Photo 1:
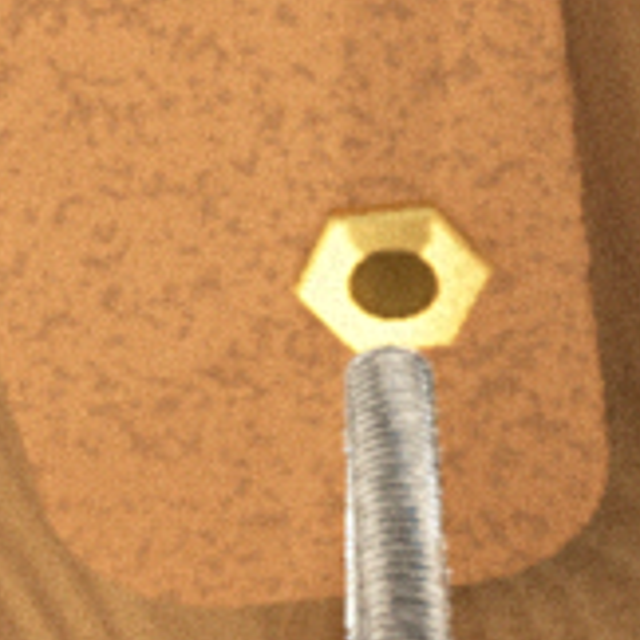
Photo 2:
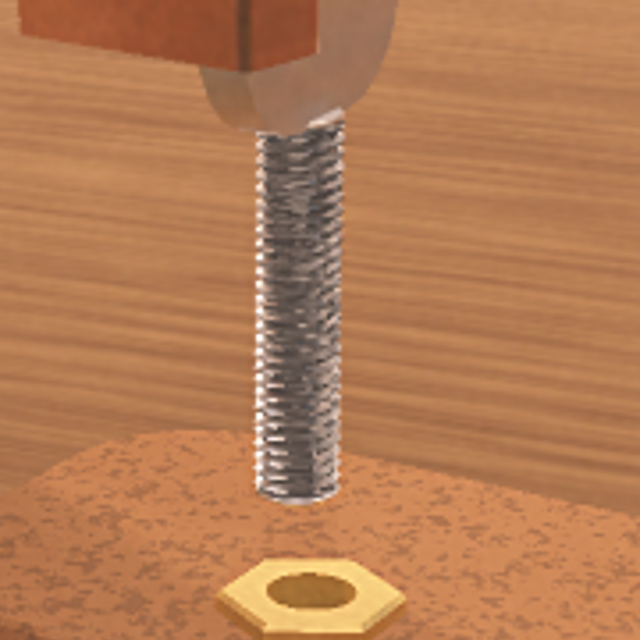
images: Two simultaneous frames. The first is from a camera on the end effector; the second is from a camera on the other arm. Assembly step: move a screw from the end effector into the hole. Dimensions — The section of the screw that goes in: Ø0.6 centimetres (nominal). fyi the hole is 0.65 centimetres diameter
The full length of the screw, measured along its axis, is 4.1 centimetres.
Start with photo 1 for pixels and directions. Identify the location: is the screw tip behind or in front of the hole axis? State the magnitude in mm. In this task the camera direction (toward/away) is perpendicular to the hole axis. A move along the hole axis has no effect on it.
Behind, 1.7 mm
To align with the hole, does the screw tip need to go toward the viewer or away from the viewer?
Toward
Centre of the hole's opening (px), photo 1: [393, 286]
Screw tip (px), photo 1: [389, 373]
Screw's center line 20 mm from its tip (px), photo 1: [399, 592]
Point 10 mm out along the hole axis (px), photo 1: [392, 381]
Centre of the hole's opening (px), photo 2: [311, 591]
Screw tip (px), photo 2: [296, 491]
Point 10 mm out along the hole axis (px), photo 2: [316, 461]
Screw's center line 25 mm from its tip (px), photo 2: [300, 143]
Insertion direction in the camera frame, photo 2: [0.01, 0.89, 0.45]
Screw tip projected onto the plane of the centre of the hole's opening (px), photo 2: [293, 584]
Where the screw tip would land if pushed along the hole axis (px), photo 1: [390, 305]
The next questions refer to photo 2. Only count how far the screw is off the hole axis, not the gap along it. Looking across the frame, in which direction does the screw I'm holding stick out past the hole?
To the left.
